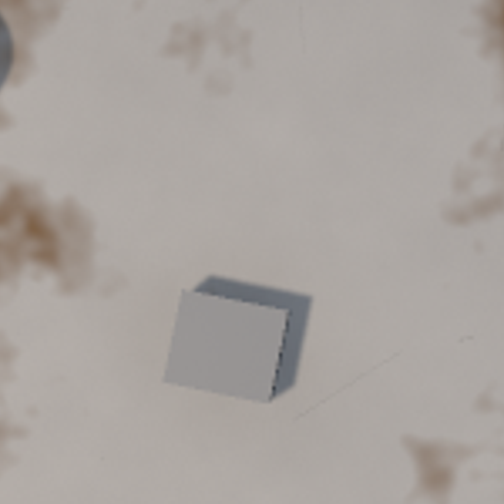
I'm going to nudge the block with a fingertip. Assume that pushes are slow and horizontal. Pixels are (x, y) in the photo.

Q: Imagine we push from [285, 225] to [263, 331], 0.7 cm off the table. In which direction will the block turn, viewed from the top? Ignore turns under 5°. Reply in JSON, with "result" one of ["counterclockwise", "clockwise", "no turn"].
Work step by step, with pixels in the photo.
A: In the photo, it goes mostly down.
The center of mass is at [228, 345].
The push's line passes right of the center of mass.
Pushing down, right of the center of mass, turns it clockwise.
Answer: {"result": "clockwise"}
